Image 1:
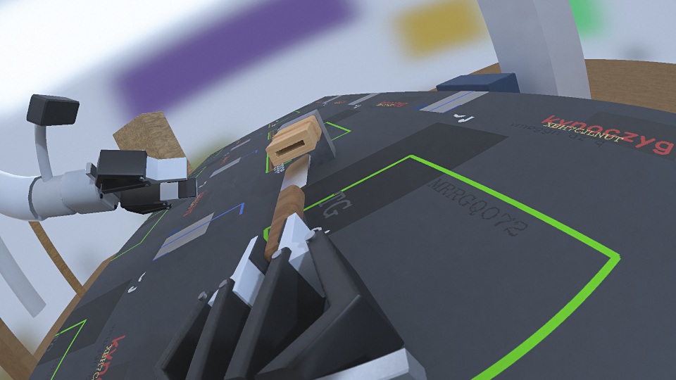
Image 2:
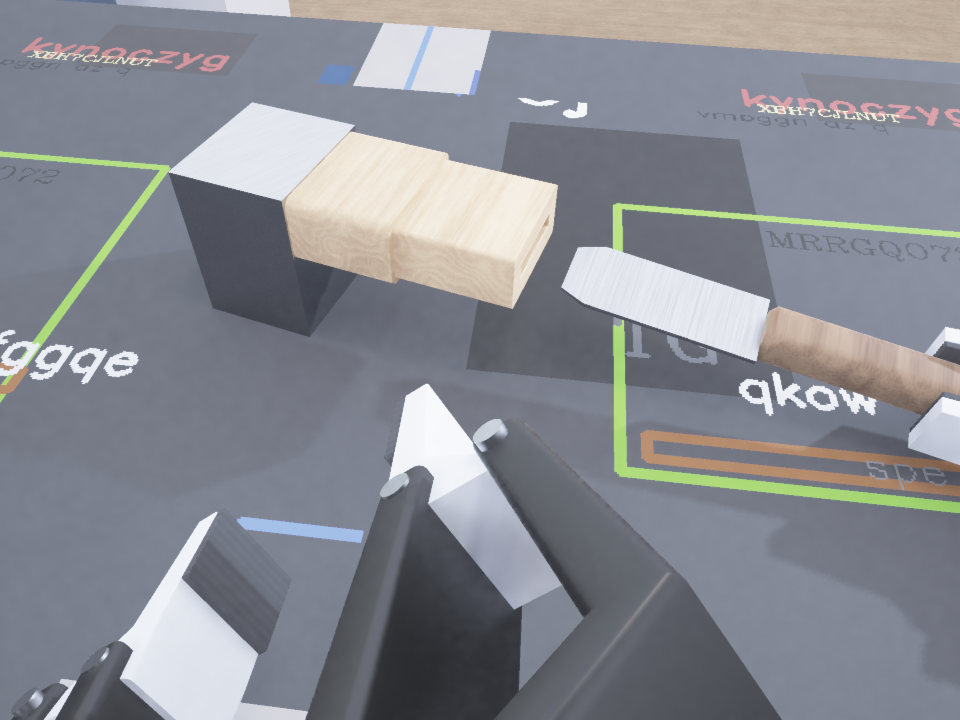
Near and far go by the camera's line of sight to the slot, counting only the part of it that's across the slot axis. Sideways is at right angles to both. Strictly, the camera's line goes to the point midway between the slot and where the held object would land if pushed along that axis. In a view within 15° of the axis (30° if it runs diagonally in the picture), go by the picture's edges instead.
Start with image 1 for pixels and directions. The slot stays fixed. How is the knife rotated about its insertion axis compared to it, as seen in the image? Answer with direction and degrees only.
counterclockwise 10 degrees
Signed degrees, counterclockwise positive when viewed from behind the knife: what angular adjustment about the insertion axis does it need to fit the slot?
-10
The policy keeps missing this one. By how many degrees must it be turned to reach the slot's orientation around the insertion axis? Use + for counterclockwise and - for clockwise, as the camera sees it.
-10°
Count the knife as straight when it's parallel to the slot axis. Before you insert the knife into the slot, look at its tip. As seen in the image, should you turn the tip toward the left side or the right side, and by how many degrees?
The right side, 5 degrees
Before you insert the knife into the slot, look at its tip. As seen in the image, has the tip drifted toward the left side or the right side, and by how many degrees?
The left side, 5 degrees
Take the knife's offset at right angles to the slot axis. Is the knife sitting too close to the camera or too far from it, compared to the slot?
Too far
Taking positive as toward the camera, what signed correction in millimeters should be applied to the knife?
+1.7 mm
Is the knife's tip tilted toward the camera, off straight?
Yes.
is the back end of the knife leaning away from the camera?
yes
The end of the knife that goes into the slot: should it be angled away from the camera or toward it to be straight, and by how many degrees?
Away from the camera, 3°
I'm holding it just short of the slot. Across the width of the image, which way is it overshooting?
To the right.
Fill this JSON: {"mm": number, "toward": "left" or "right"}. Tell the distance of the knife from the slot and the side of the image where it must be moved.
{"mm": 11.0, "toward": "left"}
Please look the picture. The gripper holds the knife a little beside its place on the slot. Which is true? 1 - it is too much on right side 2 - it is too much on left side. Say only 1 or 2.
1
